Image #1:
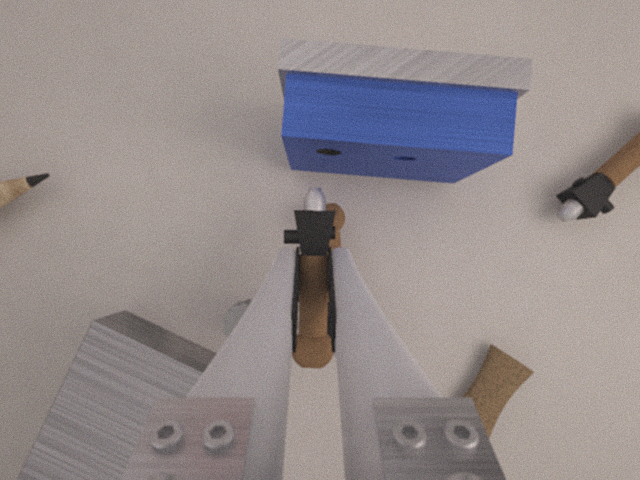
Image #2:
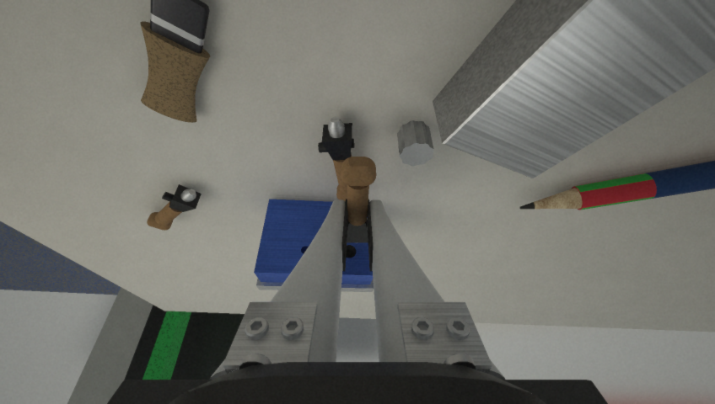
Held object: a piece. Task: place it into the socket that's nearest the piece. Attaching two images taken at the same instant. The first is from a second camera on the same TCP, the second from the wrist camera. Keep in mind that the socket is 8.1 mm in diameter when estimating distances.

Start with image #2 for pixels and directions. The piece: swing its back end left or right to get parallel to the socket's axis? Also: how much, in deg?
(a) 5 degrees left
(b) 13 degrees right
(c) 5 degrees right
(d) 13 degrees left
c
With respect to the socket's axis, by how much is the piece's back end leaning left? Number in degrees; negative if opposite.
5
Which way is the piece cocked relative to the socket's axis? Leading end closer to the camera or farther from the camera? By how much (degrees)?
5 degrees closer
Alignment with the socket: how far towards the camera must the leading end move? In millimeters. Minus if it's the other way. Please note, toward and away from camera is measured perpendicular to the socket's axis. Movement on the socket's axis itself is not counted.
2.3
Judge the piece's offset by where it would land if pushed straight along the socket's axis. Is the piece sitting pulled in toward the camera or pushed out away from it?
Pushed out away from the camera, 2.3 mm.
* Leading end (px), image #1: [315, 187]
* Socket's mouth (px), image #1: [328, 152]
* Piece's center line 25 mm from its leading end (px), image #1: [313, 264]
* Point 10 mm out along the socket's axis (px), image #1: [326, 183]
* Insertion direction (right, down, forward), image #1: [0.08, -1.00, 0.00]
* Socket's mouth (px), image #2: [349, 251]
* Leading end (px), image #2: [356, 240]
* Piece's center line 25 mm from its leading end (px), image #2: [357, 213]
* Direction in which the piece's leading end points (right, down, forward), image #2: [-0.02, 0.63, 0.78]
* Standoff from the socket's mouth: 11.3 mm
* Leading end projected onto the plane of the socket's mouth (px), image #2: [355, 248]
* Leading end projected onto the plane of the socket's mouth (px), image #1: [318, 152]
